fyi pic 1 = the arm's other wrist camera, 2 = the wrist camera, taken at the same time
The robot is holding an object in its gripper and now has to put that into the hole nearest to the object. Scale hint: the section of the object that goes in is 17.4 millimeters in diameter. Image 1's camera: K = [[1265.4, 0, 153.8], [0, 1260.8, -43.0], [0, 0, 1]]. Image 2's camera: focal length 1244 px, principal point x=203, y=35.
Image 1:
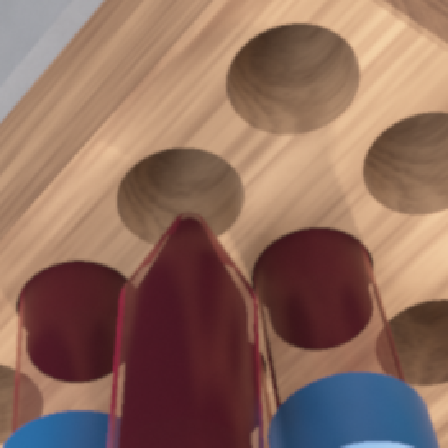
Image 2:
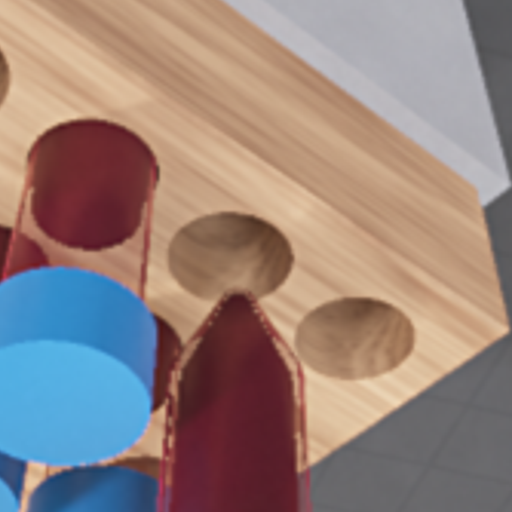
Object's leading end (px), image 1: x=189, y=224
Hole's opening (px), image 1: x=180, y=199
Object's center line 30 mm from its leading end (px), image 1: x=186, y=398
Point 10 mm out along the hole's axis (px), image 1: x=185, y=247
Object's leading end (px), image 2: x=238, y=299
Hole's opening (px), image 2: x=230, y=259
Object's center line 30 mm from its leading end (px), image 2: x=234, y=471
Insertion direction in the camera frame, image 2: [0.03, -0.56, 0.83]
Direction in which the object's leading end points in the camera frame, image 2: [0.04, -0.49, 0.87]
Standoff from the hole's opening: 6.9 mm
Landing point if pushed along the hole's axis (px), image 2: x=238, y=263
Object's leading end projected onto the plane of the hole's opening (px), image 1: x=185, y=192
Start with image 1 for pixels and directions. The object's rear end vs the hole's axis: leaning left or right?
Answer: Left
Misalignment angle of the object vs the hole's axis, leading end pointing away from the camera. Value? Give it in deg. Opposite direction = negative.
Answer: 0
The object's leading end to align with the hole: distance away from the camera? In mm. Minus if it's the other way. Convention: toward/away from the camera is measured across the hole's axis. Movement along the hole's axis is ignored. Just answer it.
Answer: 1.2
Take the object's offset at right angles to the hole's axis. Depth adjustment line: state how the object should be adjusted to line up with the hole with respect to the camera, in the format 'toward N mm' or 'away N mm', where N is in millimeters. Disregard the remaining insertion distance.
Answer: away 1.2 mm
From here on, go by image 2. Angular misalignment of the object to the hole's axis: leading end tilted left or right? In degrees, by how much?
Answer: 0°
